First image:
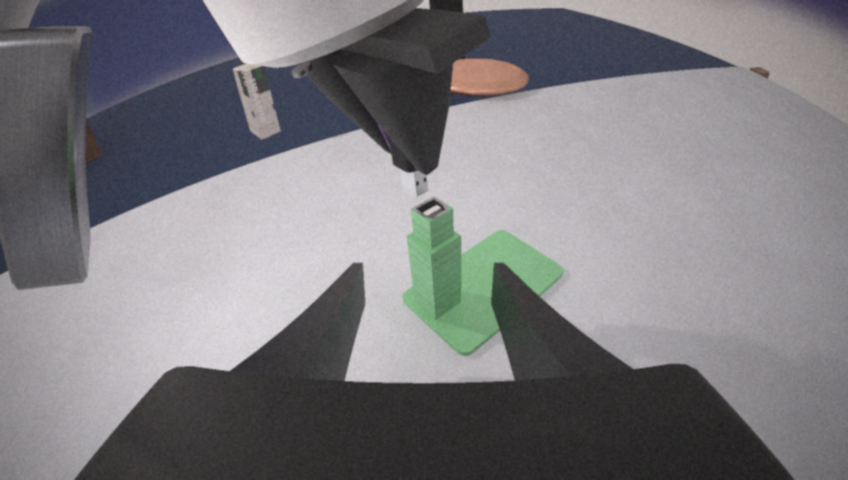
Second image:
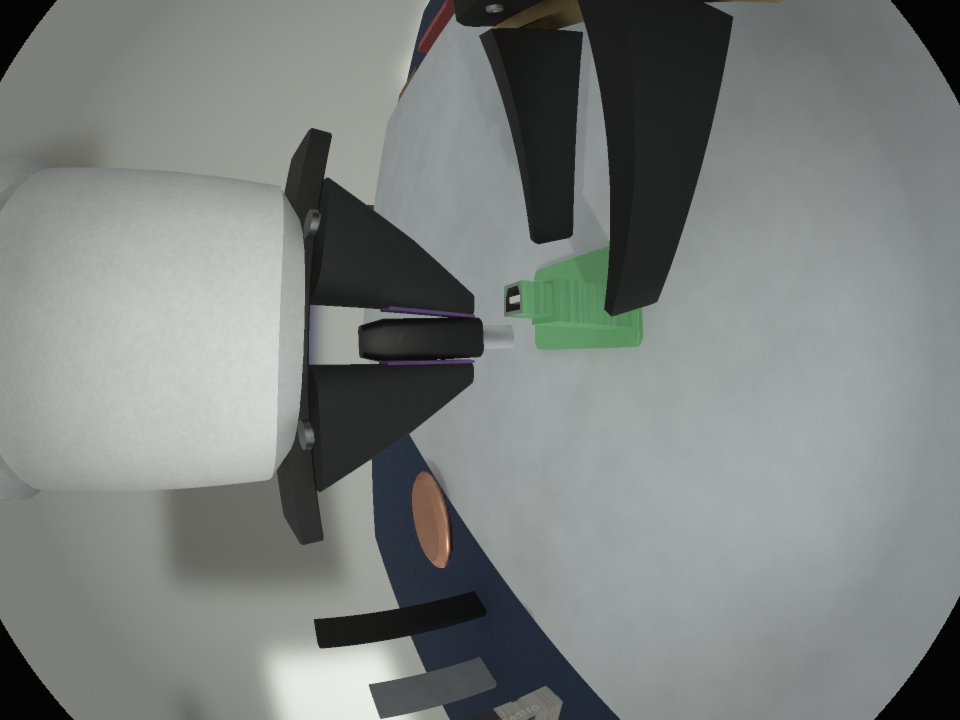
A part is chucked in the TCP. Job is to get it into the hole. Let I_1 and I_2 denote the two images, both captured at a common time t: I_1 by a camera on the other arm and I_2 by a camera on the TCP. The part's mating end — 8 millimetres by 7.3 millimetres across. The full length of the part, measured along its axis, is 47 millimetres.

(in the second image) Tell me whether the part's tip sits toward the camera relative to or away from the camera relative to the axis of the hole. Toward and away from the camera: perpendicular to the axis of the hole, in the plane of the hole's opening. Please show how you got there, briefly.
The second image: leading end at (507, 336), hole at (512, 298)
The first image: leading end at (416, 191), hole at (431, 208)
Let g be the gap along the axis, d the offset away from the second image's camera, and s the offset downward in the second image
s ≈ 12.4 mm
In the second image it looks 0.5 mm out along the axis: 0.85 g + 0.53 d - 0.03 s = 0.5
In the first image it looks -5.3 mm across the axis (right is positive): 0.86 d - 0.51 s = -5.3
Solving: g = 0.3 mm, d = 1.2 mm
Answer: Away

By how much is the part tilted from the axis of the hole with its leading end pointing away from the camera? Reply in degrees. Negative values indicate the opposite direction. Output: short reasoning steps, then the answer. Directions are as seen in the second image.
If it were straight, the part would be seen about 58° from end-on
It's seen about 58° from end-on
Its tail end leans 58 - 58 = 0°
Answer: 0
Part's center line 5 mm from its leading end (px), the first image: (415, 179)
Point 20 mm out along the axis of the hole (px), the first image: (428, 159)
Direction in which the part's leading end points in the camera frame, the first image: [0.10, 0.77, 0.63]
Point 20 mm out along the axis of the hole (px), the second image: (455, 293)
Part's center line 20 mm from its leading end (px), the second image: (451, 338)
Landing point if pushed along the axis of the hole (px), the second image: (508, 336)
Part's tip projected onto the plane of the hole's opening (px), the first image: (416, 191)

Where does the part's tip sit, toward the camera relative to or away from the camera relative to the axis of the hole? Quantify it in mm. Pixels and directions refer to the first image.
Away, 11.3 mm

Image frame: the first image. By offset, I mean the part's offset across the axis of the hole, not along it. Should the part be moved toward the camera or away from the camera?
toward the camera

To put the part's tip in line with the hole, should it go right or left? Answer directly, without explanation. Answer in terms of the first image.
Right

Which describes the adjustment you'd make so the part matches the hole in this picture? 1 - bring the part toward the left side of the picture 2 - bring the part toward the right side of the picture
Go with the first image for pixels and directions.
2
